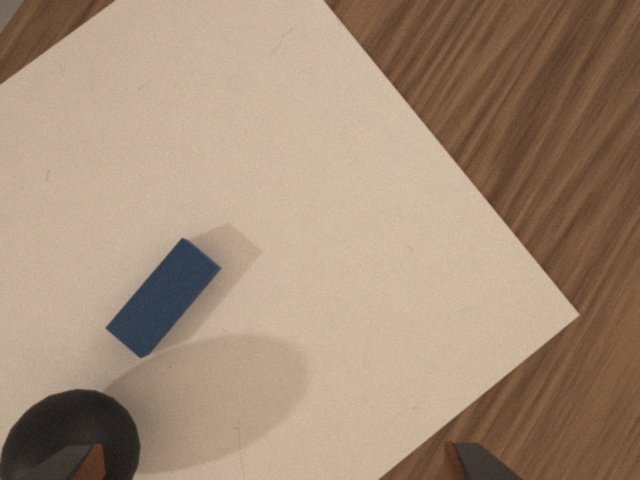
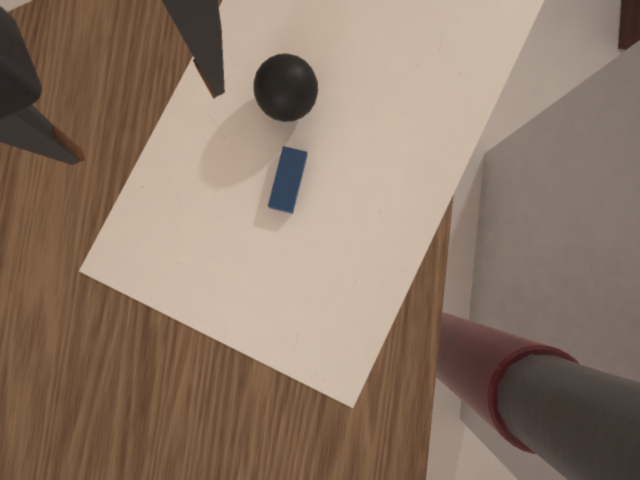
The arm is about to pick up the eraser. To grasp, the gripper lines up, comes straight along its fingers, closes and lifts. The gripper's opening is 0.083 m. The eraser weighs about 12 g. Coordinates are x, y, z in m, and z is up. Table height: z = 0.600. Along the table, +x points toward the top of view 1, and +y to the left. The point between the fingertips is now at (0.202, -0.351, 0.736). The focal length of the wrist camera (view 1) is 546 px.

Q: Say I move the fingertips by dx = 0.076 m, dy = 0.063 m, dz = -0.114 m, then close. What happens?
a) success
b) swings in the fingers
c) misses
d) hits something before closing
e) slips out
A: c

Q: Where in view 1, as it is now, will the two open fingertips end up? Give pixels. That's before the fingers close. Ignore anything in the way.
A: (68, 212) and (247, 211)

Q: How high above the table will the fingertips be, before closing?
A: 0.023 m

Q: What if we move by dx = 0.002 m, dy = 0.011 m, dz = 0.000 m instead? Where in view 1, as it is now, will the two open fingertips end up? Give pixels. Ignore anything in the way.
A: (58, 450) and (397, 447)

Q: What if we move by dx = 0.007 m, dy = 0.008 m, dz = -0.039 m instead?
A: (129, 395) and (390, 393)

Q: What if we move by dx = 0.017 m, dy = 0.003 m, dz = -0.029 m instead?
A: (134, 370) and (409, 368)

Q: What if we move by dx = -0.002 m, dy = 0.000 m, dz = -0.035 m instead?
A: (148, 429) and (417, 427)
